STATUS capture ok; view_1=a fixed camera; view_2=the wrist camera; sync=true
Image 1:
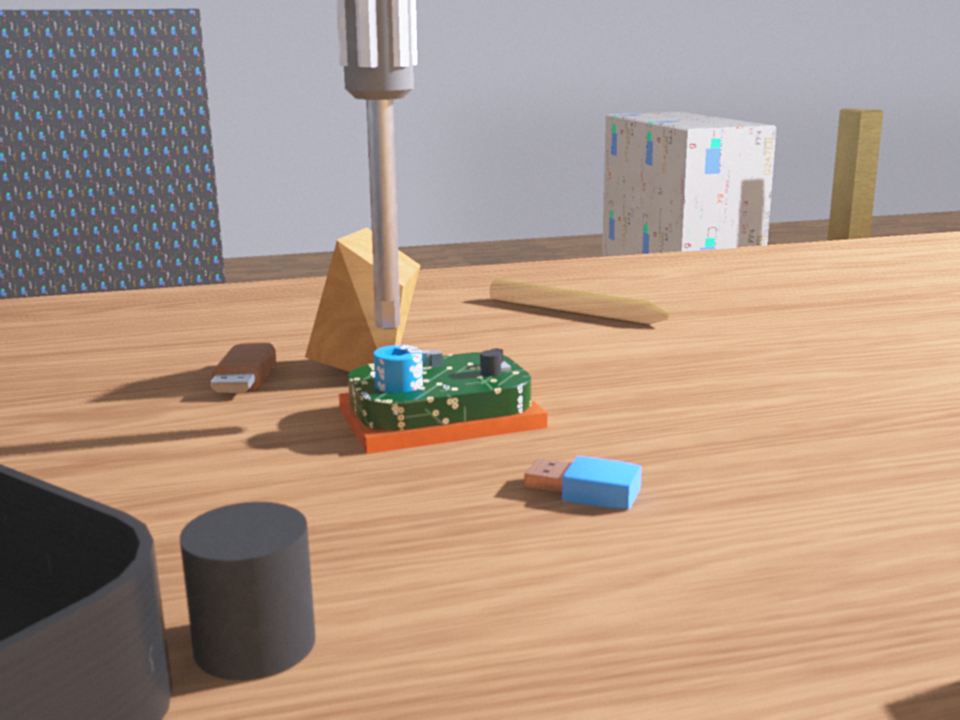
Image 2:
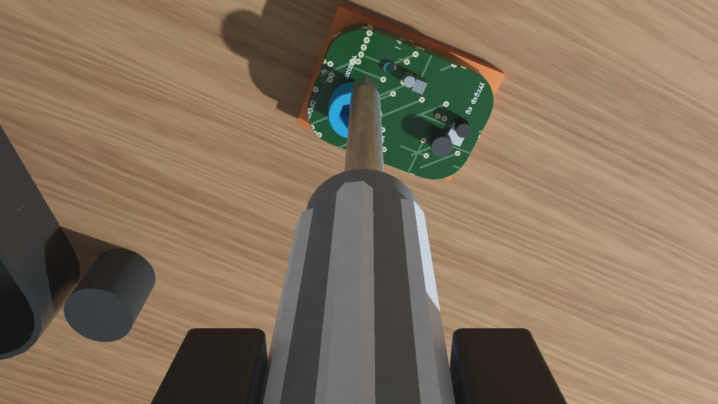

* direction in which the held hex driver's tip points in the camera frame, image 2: [0.02, -0.49, 0.87]
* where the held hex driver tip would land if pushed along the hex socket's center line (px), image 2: [365, 83]
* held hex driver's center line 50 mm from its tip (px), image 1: [382, 178]
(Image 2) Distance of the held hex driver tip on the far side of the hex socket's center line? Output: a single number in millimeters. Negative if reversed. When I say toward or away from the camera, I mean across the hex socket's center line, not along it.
-10.9
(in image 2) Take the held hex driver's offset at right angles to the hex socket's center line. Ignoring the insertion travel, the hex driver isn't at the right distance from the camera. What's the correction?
Move it farther from the camera.
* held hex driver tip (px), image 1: [387, 326]
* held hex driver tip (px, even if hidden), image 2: [365, 88]
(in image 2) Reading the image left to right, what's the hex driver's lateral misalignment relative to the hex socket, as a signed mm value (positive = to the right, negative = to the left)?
+4.0 mm
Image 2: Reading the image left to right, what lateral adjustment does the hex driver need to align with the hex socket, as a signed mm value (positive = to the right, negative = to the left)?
-4.0 mm
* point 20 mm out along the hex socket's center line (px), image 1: [394, 293]
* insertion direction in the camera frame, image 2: [0.01, -0.47, 0.88]
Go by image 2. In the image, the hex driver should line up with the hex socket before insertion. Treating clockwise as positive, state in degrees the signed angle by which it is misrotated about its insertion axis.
-21°
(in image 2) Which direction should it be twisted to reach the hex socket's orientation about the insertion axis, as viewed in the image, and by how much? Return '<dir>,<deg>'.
clockwise,21
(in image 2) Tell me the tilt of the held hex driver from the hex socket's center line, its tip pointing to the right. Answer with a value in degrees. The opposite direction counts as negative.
0
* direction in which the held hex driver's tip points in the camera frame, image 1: [0.00, 0.94, 0.33]
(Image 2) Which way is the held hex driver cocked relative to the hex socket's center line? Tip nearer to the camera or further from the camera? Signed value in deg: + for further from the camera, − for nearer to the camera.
-1
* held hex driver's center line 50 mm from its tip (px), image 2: [364, 157]
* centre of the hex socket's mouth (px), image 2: [352, 116]
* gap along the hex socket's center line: 5.8 mm
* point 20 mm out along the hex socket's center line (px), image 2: [351, 139]
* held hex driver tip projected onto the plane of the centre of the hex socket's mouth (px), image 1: [388, 342]
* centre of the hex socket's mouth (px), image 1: [397, 351]
